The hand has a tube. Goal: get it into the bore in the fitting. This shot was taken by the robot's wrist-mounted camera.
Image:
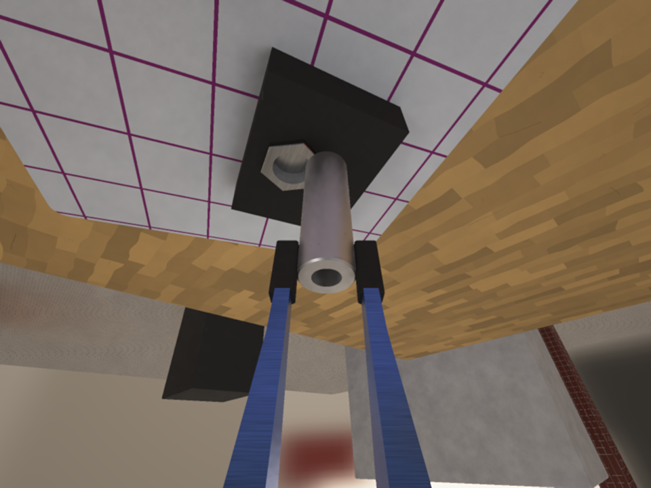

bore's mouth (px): (292, 169)
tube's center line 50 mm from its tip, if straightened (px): (330, 233)

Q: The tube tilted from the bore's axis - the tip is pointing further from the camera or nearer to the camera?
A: further
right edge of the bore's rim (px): (311, 169)
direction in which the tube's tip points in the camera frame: [0.00, -0.73, 0.68]

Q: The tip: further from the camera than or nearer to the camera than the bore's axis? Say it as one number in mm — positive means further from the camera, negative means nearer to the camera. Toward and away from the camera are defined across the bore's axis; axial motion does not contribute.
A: -13
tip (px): (326, 170)
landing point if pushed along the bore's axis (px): (325, 153)
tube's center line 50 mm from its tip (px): (326, 225)
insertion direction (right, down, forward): [-0.04, -0.81, 0.58]

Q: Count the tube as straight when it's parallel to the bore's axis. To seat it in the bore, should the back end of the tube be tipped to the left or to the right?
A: right

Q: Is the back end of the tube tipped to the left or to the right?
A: left
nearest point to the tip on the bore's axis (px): (291, 185)
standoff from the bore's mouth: 16 mm
